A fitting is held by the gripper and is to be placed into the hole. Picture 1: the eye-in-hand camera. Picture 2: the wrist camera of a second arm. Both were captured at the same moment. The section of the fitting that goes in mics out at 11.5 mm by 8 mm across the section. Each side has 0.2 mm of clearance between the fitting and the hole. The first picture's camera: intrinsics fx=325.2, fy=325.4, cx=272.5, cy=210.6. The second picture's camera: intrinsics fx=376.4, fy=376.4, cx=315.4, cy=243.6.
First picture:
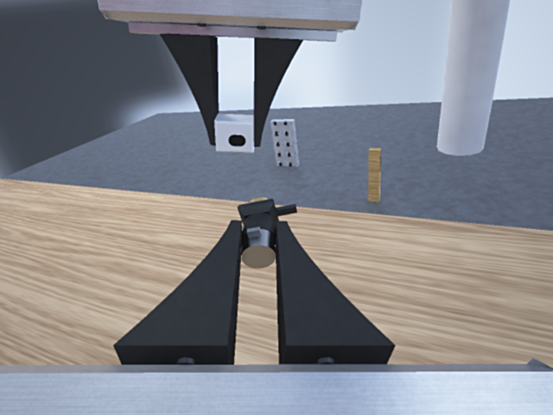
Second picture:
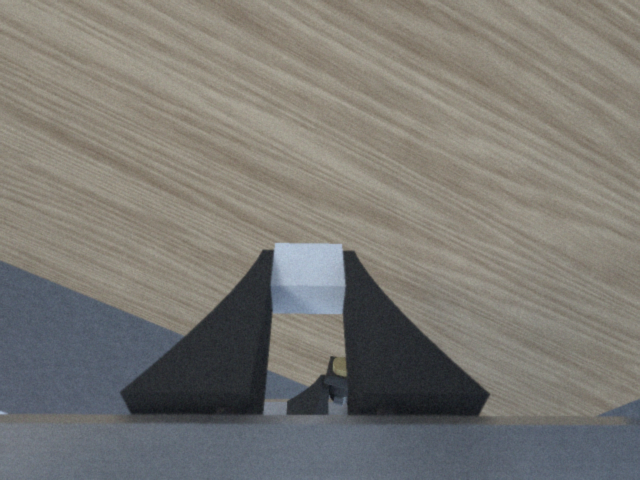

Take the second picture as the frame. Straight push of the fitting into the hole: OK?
No. Tilt the fitting's back end 3.3° closer to the camera, pivoting on its tip. Twist it 14.4° clockwise, as seen from its back end. Shift the fitting 17.0 mm left and 8.8 mm closer to the camera. Then slide it straight in.
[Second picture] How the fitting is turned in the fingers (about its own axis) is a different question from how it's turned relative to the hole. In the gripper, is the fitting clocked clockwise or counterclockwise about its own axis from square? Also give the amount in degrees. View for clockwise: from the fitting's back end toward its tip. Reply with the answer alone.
14.4° counterclockwise
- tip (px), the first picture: (259, 204)
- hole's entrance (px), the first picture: (237, 140)
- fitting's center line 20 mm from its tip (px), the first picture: (259, 228)
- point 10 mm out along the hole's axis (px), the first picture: (235, 146)
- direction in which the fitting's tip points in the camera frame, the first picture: [-0.02, -0.59, 0.81]
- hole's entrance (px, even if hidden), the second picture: (312, 290)
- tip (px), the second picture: (343, 364)
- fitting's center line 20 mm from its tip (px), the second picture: (341, 380)
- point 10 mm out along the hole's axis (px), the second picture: (312, 305)
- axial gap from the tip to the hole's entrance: 69.5 mm
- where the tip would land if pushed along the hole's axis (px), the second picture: (355, 277)
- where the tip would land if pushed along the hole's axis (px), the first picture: (263, 151)
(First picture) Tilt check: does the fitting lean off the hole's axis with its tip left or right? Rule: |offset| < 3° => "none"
none
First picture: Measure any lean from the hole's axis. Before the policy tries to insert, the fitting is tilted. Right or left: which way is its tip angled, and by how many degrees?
Left, 2.0 degrees
